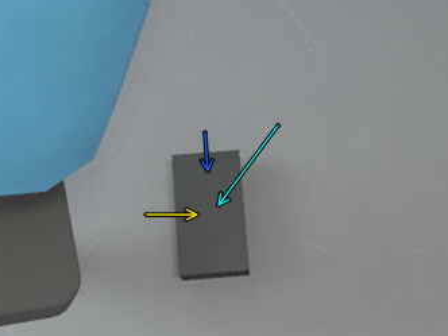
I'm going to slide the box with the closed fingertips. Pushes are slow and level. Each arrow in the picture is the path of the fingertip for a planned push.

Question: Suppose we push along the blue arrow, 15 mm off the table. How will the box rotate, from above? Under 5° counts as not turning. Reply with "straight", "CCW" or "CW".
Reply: straight
